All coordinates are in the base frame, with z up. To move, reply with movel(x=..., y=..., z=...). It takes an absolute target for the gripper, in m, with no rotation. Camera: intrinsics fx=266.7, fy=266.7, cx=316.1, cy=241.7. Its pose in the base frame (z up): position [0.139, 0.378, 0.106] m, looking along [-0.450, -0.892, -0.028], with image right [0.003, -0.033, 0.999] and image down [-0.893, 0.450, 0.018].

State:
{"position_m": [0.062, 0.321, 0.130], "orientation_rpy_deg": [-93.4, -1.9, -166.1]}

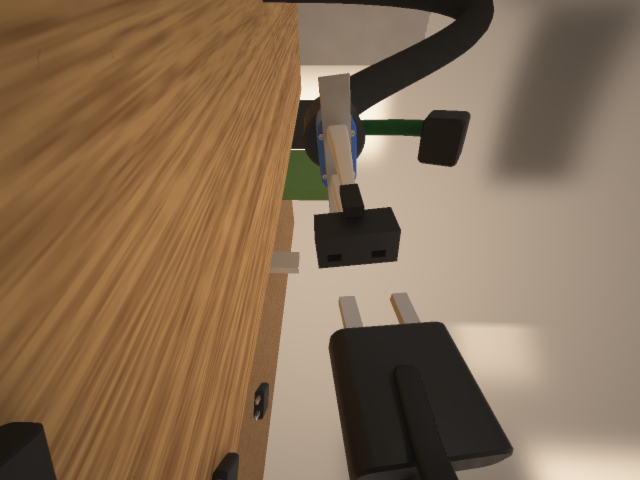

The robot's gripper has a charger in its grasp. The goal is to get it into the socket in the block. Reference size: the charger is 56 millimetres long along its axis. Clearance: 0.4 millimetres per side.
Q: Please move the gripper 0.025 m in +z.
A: movel(x=0.062, y=0.321, z=0.155)
